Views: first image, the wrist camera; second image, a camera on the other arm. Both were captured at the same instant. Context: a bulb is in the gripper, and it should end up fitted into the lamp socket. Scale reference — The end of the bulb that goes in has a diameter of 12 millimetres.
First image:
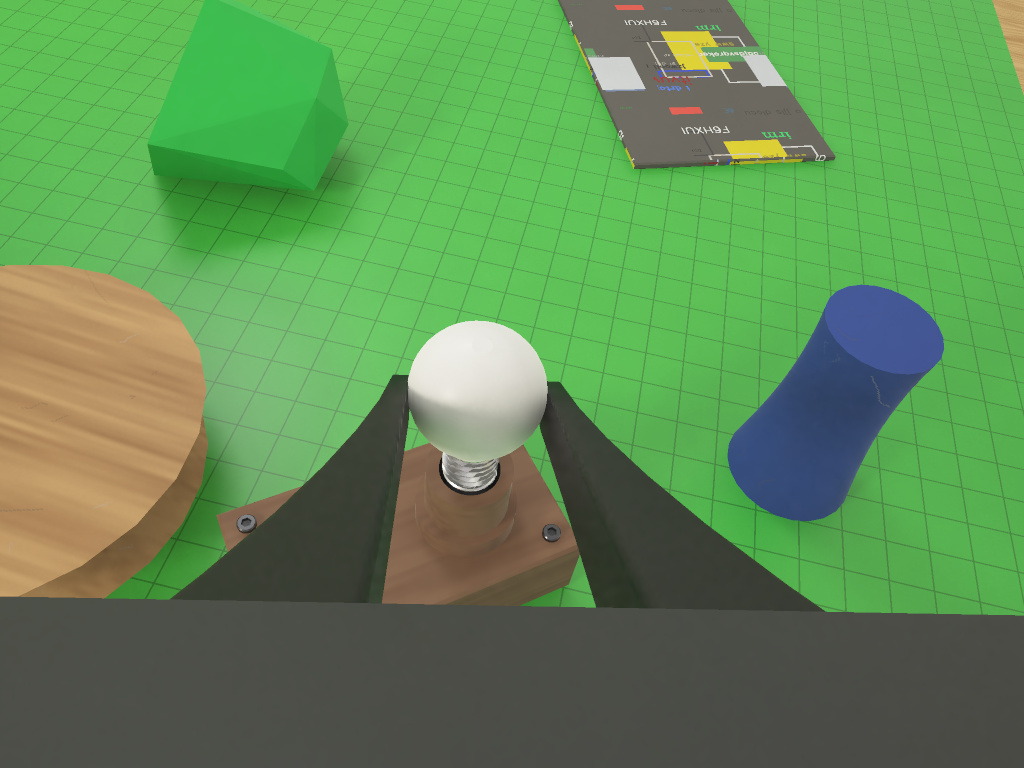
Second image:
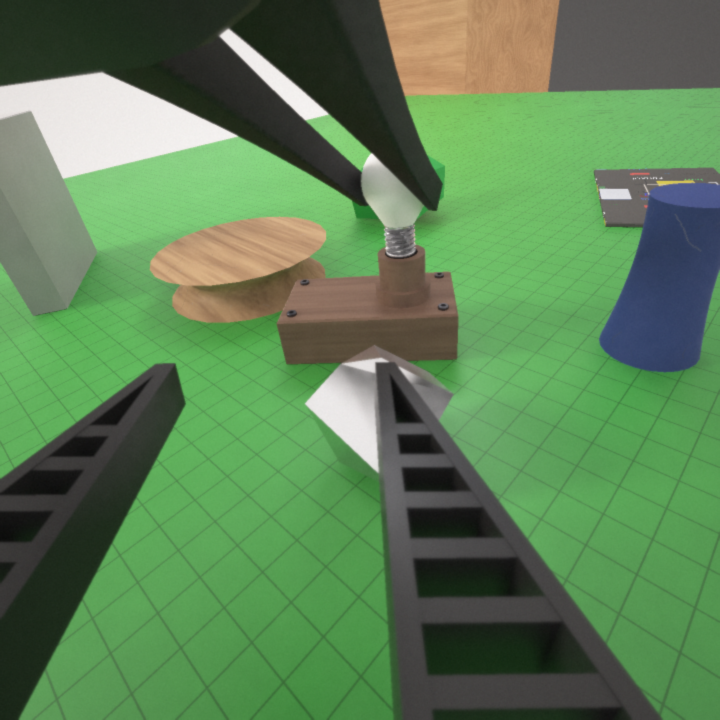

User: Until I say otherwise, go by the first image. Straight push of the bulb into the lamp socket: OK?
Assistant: Yes. It's lined up and straight, so push it straight in.
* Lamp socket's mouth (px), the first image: (469, 468)
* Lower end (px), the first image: (469, 469)
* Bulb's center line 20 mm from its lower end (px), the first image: (475, 413)
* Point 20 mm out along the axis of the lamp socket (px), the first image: (476, 413)
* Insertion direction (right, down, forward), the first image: [-0.10, 0.61, 0.79]
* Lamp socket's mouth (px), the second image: (401, 252)
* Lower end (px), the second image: (400, 252)
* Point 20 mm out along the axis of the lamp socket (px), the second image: (398, 201)
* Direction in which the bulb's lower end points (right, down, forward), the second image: [0.10, 0.81, 0.58]
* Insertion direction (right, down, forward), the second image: [0.10, 0.81, 0.58]
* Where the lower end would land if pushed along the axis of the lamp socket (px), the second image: (400, 252)
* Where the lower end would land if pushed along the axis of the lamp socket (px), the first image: (469, 469)
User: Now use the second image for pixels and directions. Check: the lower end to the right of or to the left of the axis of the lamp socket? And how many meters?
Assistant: 0.000 m
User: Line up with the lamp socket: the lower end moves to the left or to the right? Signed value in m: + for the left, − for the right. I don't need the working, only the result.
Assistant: 0.000
